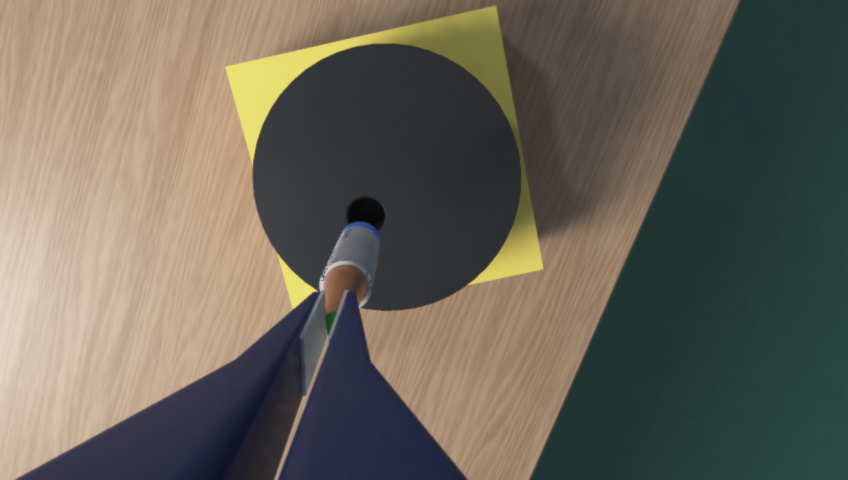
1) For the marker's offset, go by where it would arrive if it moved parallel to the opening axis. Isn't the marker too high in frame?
No
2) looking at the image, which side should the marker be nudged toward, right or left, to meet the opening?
left
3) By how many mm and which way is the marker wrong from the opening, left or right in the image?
0.8 mm right
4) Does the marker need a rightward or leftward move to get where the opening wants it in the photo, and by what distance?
Leftward, 0.8 mm
